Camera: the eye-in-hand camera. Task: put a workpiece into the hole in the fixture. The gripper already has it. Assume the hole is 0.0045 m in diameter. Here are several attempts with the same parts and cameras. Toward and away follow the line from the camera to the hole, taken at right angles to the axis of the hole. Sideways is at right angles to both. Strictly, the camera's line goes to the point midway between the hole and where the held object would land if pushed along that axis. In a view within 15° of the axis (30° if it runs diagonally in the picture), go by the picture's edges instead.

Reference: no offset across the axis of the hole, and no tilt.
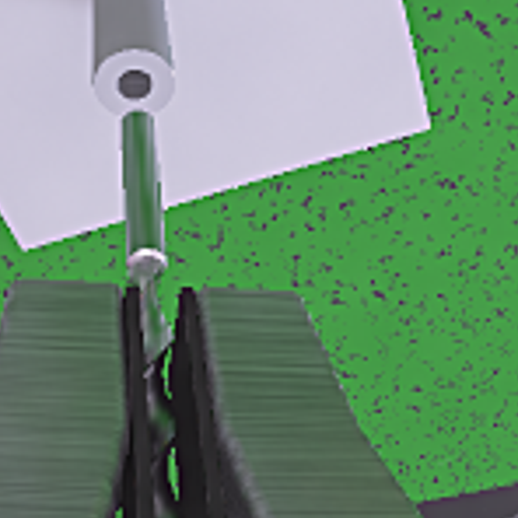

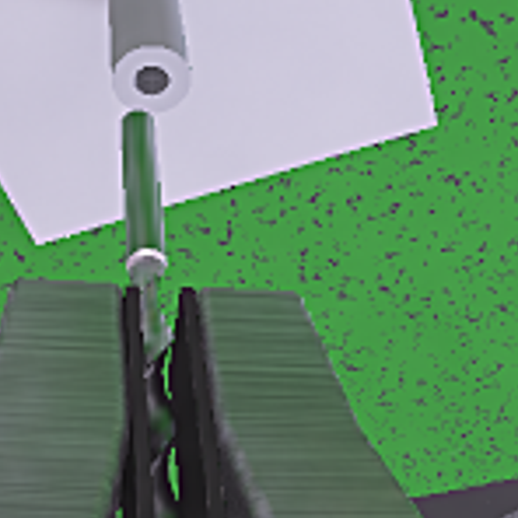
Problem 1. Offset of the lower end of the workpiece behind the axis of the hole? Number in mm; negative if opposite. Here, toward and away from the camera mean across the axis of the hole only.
-1.5
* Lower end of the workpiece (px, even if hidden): (137, 122)

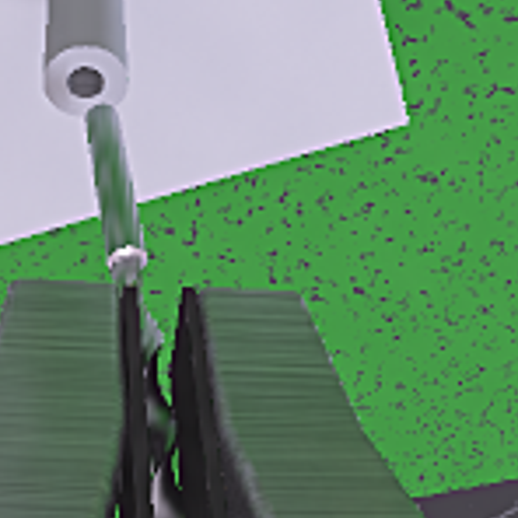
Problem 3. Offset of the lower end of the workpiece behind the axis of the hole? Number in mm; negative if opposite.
+2.2
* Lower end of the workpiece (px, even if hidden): (101, 115)

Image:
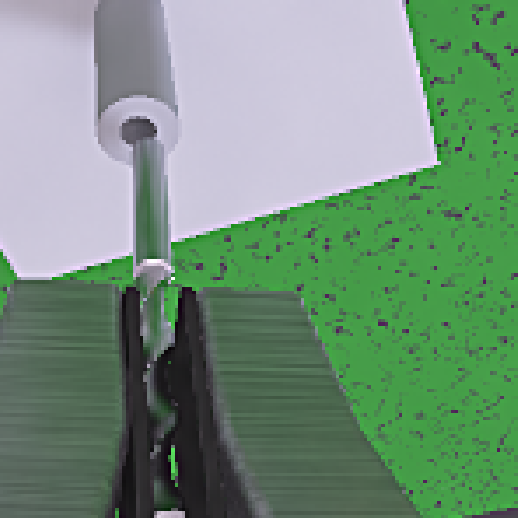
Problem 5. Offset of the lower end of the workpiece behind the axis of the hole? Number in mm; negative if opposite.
+1.2
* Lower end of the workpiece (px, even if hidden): (148, 150)

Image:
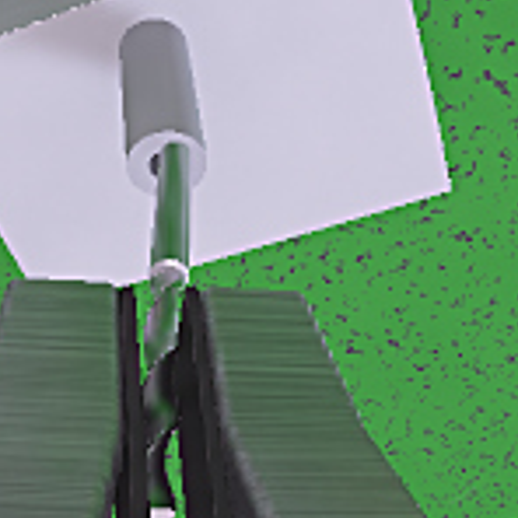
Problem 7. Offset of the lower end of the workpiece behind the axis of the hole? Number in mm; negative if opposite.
-3.8
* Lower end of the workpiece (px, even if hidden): (176, 154)

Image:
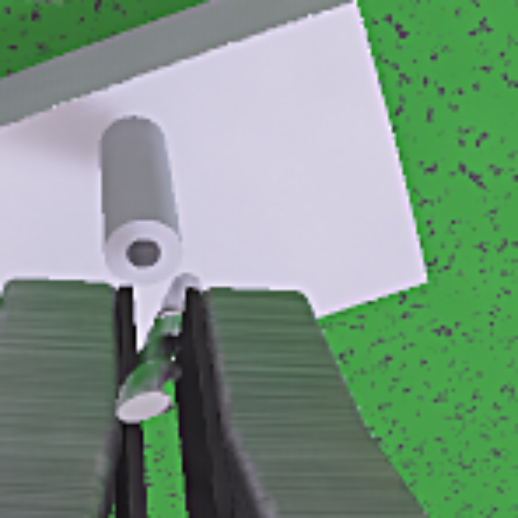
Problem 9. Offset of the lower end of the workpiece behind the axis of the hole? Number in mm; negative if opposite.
+2.3
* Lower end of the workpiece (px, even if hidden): (186, 288)

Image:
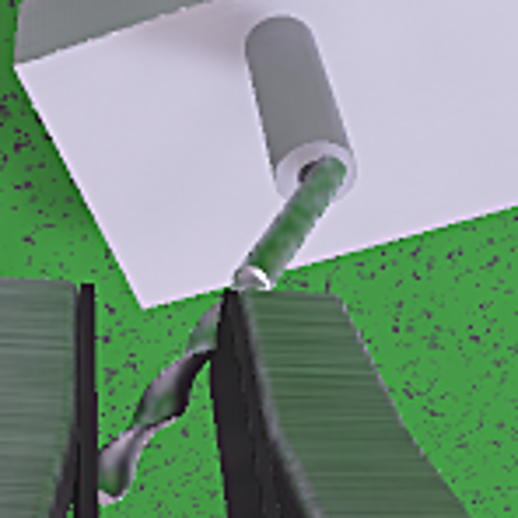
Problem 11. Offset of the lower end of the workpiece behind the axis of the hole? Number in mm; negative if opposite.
-1.2
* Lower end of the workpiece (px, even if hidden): (332, 169)

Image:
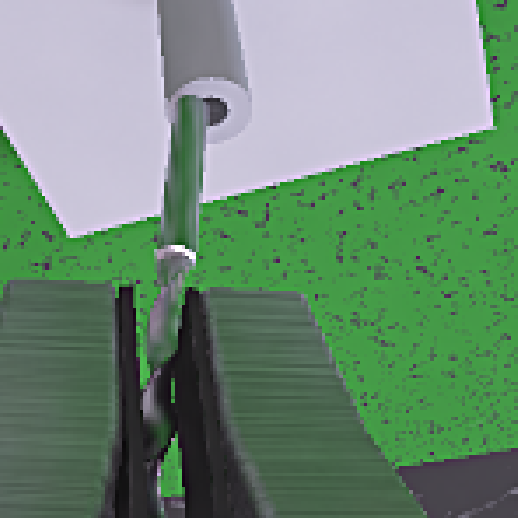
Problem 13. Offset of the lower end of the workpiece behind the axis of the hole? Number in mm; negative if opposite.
-1.5
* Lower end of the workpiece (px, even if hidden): (191, 106)
